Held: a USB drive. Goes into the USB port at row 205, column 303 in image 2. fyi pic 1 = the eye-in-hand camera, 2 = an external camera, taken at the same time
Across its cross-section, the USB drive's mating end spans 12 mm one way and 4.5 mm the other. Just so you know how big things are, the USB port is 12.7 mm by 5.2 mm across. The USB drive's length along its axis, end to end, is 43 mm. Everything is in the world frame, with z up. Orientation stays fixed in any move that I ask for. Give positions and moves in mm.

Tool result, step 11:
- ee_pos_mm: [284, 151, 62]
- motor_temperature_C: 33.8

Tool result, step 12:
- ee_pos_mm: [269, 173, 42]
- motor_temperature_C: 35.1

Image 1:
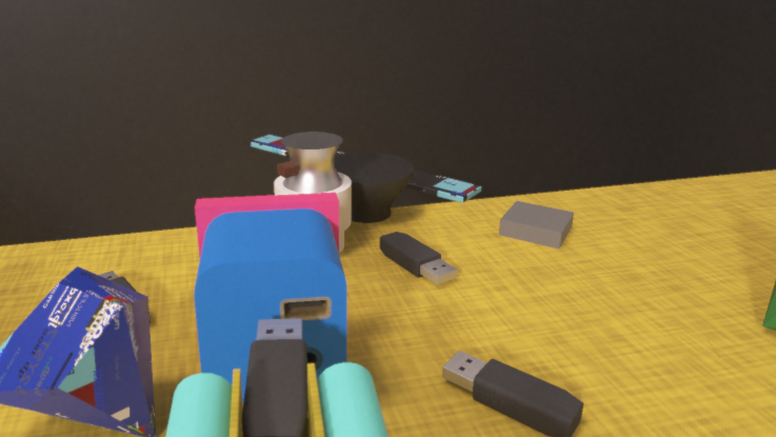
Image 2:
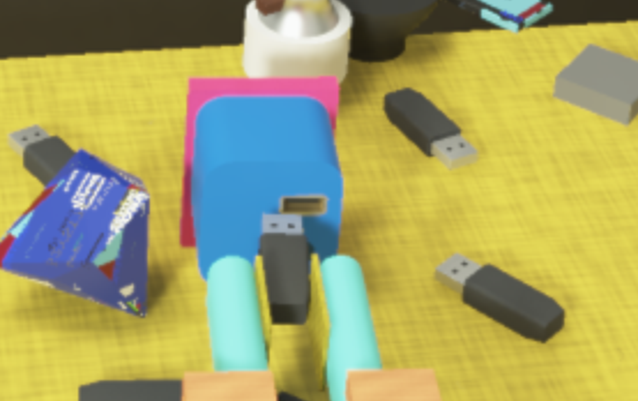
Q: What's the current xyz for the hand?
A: [269, 173, 42]

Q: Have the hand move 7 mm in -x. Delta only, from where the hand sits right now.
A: [-7, 0, 0]
